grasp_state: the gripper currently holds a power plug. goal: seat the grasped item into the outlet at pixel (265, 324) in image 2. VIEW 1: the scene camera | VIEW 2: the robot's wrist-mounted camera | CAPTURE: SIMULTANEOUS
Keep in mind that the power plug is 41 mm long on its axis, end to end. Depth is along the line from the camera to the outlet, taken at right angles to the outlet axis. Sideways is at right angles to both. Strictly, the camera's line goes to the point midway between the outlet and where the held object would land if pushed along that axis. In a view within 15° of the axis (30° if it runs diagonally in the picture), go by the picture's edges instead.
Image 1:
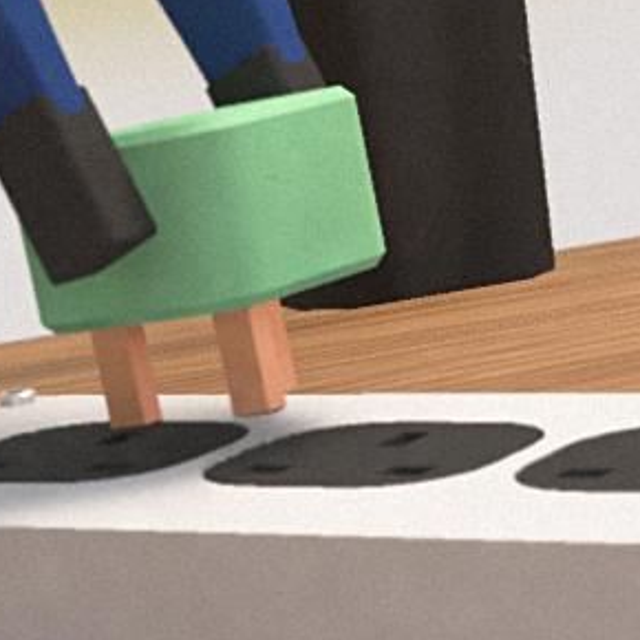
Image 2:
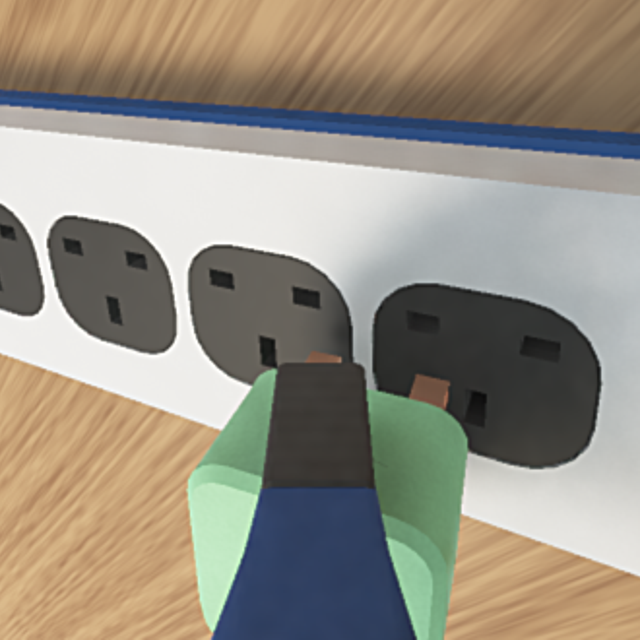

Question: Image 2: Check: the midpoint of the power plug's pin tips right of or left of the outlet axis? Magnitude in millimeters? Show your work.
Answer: Leading end at [376, 409], outlet at [265, 324]
Gap along the axis ≈ 4.1 mm
Pushed straight in, it lands at [383, 396]
Its miss has a component of 137.8 px right
Scale that way ≈ 4.59 px/mm
Offset = 137.8 / 4.59 = 30.0 mm
Answer: right, 30.0 mm
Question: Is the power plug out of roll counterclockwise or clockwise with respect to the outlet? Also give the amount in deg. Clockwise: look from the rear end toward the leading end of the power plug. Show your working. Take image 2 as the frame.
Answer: Across its leading end, its midline runs from [313, 393] to [445, 426]
Matched to the outlet, that would run from [313, 395] to [445, 424]
So it's rolled about 2° clockwise
Answer: clockwise, 2°
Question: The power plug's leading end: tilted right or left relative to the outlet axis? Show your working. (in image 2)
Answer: Leading end at [376, 409]
10 mm back along its center line: [363, 444]
If it were straight, that would be at [358, 443]
The difference has a component of 4.6 px right
At about 5.39 px/mm, that's 4.6 / 5.39 = 0.9 mm
Its rear end leans asin(0.9 / 10) = 5° that way, so its leading end points left
Answer: left
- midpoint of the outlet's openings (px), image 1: [372, 453]
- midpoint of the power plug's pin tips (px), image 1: [238, 405]
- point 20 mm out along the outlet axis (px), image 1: [354, 305]
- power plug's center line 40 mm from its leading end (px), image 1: [179, 124]
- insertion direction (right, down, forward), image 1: [0.12, 0.97, 0.23]
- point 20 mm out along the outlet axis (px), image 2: [213, 378]
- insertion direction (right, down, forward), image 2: [0.42, -0.31, 0.85]
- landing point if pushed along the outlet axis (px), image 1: [242, 433]
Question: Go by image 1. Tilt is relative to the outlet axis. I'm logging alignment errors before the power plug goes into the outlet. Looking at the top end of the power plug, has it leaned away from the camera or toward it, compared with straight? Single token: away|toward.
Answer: away
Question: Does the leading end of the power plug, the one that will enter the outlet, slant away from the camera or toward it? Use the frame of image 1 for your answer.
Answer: toward
